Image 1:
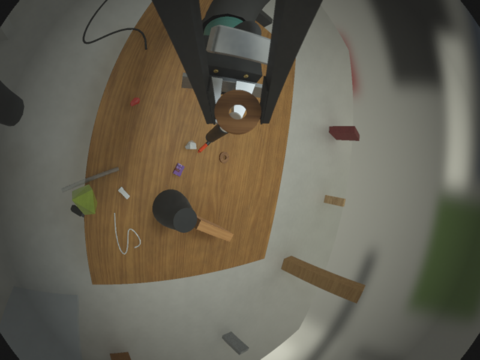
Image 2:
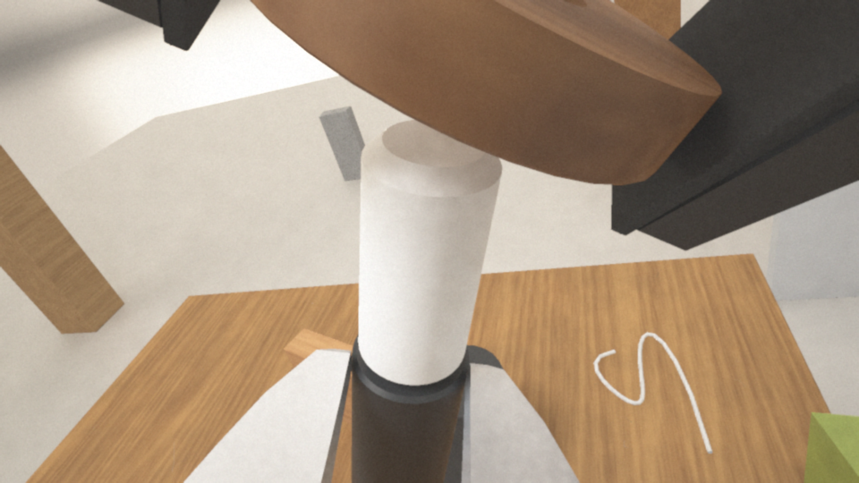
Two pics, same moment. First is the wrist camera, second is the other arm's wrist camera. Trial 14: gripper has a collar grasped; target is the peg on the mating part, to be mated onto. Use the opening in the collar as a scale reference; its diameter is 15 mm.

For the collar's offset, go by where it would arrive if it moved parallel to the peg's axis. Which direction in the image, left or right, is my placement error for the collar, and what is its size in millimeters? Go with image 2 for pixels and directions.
Right, 1.3 mm
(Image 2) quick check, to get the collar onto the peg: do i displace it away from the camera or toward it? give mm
away from the camera, 2.7 mm
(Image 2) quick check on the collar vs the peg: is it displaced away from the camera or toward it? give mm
toward the camera, 2.7 mm
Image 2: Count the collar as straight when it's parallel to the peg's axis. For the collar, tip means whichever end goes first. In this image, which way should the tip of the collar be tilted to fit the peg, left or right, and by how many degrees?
Right, 19 degrees
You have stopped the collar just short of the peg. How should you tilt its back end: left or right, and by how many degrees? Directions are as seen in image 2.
Left, 19°
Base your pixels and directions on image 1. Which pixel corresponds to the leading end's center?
(237, 113)
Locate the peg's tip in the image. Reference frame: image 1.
(235, 119)
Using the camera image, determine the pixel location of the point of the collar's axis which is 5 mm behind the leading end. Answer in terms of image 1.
(237, 111)
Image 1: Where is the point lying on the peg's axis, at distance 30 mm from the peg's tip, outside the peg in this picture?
(248, 110)
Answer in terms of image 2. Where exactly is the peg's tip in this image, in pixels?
(434, 141)
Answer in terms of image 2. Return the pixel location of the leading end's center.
(460, 43)
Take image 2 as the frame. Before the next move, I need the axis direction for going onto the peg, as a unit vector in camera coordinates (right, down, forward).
[-0.09, 0.79, 0.60]
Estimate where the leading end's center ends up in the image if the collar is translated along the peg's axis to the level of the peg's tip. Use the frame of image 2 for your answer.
(446, 155)
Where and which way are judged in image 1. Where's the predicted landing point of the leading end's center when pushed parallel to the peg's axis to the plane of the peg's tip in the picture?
(234, 116)
